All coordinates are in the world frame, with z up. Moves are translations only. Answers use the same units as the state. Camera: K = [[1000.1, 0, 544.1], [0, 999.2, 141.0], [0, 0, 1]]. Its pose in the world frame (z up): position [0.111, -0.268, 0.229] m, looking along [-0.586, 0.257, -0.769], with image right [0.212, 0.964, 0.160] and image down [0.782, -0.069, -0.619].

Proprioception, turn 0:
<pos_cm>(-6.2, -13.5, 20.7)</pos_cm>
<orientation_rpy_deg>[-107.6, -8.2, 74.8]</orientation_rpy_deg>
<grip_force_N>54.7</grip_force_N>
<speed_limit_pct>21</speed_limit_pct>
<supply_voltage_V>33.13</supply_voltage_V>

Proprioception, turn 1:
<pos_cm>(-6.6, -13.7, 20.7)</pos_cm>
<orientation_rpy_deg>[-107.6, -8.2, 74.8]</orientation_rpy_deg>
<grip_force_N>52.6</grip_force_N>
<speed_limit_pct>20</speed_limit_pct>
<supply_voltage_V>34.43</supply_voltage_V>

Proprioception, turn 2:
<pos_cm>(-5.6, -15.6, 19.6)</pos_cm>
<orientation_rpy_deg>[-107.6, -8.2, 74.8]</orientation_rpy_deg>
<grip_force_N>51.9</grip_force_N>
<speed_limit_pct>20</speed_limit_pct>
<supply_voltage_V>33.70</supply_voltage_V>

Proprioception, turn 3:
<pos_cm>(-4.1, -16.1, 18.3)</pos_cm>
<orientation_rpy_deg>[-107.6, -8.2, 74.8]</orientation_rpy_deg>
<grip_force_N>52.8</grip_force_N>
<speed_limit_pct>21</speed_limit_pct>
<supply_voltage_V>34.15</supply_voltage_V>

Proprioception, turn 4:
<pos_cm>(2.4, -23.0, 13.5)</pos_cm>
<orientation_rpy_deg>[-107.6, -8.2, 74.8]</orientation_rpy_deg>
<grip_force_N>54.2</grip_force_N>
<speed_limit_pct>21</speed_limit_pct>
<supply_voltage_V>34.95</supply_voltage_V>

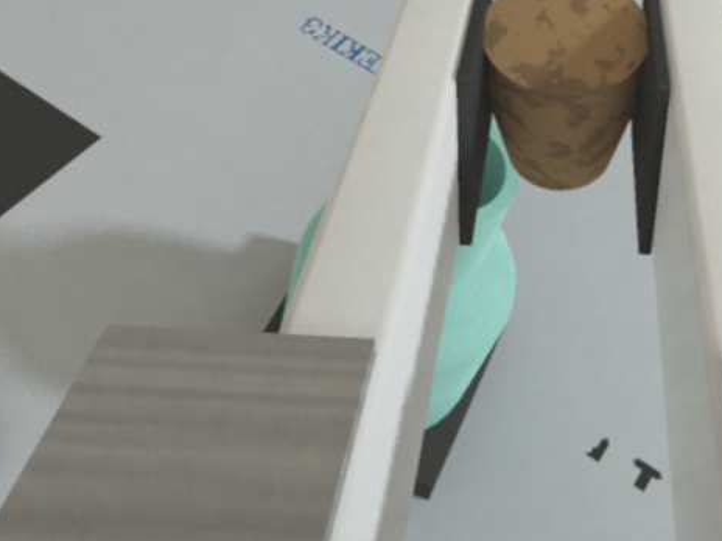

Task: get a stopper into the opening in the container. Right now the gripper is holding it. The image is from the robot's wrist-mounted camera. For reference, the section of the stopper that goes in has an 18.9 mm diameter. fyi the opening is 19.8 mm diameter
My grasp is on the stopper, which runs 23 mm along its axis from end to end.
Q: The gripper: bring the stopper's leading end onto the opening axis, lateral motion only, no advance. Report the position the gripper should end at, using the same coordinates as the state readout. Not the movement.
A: (0.3, -23.4, 13.7)
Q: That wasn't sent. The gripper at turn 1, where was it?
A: (-6.6, -13.7, 20.7)
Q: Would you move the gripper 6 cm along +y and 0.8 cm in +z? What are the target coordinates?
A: (2.4, -17.0, 14.3)
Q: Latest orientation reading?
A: [-107.6, -8.2, 74.8]
